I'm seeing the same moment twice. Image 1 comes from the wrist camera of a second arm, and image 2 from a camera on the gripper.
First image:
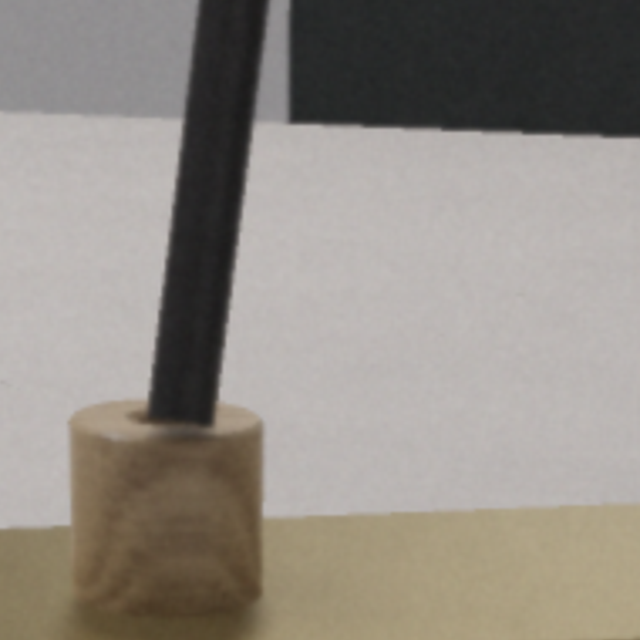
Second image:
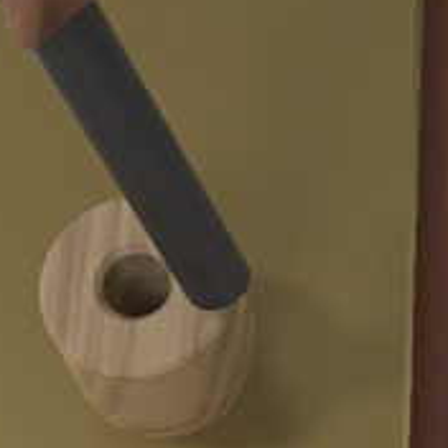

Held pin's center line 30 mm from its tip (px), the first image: (231,26)
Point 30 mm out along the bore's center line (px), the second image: (57,101)
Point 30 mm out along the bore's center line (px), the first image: (164,21)
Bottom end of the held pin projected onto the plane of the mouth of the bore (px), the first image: (180,434)

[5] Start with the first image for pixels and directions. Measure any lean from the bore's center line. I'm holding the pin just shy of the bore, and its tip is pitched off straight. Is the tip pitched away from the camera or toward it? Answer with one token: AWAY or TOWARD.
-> TOWARD

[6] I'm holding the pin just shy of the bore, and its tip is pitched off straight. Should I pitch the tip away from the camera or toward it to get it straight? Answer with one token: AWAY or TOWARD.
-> AWAY
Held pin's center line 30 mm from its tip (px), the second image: (71,37)

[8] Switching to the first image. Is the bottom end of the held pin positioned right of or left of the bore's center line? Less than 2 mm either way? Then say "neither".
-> neither

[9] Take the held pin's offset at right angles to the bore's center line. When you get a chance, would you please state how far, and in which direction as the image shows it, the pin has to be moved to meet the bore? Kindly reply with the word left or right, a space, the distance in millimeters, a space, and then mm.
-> left 1 mm
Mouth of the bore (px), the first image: (166,416)
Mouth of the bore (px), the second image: (135,282)
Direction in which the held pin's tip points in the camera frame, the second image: [0.41, 0.59, 0.69]

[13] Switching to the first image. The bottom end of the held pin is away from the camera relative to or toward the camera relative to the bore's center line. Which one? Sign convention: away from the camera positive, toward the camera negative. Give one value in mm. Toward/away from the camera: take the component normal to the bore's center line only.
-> -7
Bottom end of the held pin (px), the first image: (180,422)
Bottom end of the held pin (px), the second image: (217,281)
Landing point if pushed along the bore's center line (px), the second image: (219,286)
